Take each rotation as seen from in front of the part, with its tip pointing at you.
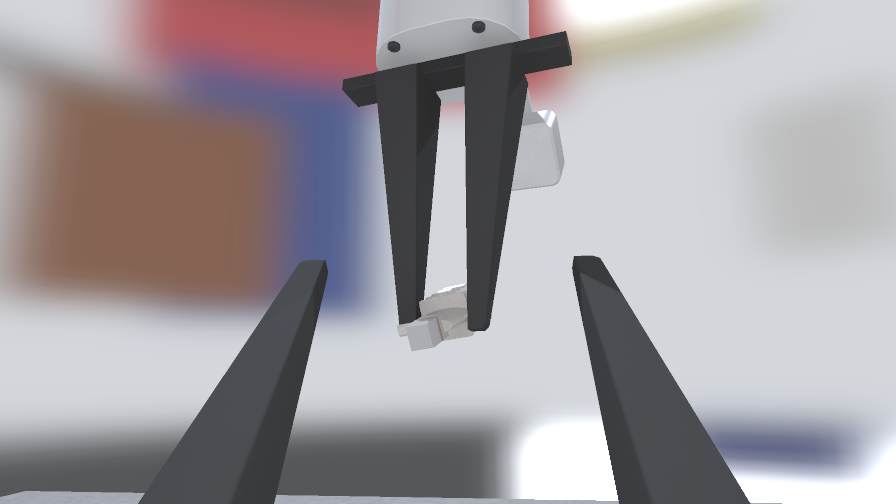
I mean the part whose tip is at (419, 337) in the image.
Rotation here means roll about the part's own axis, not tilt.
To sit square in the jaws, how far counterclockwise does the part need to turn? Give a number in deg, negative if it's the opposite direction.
-7

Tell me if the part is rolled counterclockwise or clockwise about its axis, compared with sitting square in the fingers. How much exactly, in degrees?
Counterclockwise, 7°
